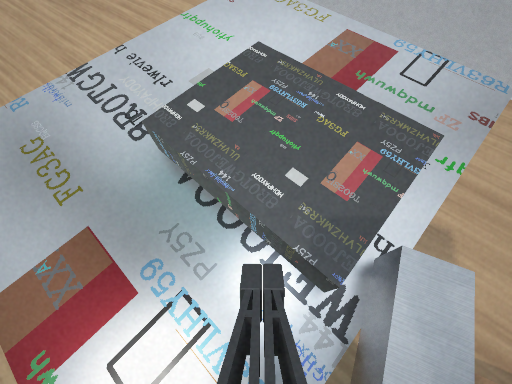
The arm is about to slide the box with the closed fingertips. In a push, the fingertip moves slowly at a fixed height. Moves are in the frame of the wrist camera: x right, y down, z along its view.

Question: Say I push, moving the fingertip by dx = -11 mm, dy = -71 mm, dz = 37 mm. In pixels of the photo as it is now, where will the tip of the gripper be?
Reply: (244, 146)

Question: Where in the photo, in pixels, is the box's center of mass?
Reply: (285, 143)

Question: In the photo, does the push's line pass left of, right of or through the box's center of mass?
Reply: Left of it

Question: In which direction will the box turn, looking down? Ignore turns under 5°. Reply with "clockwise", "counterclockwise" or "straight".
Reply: clockwise
